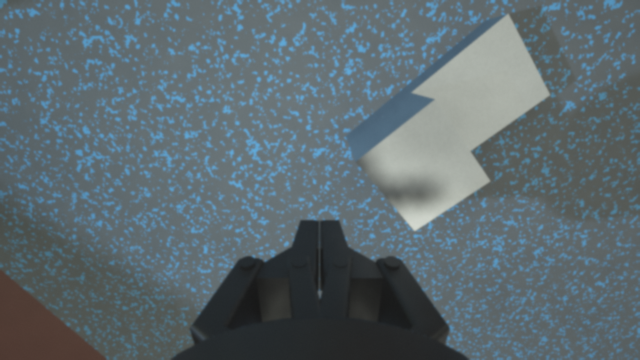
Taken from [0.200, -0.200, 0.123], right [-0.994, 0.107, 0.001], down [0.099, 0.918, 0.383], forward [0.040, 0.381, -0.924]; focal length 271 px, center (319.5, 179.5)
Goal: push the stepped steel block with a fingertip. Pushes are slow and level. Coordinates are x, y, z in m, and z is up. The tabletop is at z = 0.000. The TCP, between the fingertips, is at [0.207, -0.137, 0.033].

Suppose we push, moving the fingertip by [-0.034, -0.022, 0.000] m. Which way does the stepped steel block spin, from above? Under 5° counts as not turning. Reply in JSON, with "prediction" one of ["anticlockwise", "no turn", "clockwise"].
{"prediction": "no turn"}

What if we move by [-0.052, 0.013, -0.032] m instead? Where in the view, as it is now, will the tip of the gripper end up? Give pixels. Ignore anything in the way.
[422, 215]

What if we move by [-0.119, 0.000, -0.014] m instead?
[596, 196]

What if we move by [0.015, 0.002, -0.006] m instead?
[285, 238]

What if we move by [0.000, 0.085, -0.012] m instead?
[336, 355]

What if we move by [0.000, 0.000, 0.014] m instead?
[319, 264]
